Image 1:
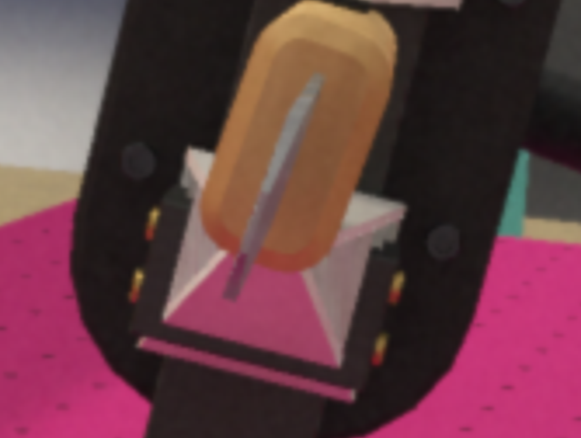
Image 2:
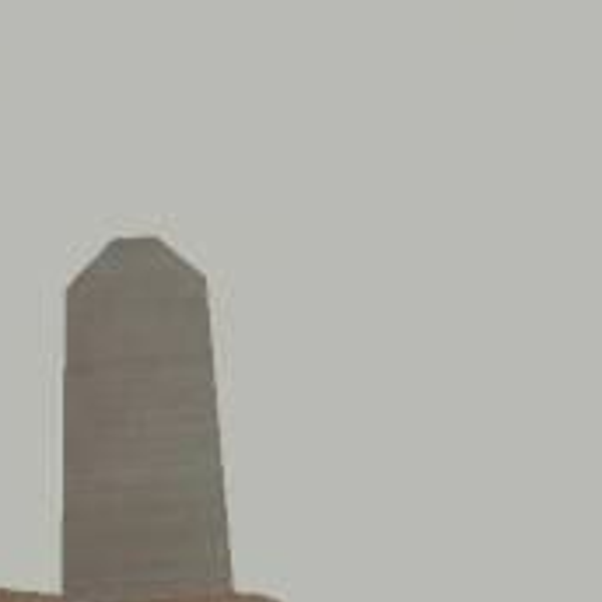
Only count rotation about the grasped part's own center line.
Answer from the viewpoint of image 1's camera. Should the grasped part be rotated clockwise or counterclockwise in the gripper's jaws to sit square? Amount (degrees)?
Counterclockwise, 5 deg

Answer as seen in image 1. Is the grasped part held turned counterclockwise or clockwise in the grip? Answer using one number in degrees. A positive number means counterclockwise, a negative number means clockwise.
-5

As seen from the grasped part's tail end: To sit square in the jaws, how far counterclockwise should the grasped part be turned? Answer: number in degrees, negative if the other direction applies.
-5

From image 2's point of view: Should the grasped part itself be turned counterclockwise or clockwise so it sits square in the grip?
Clockwise
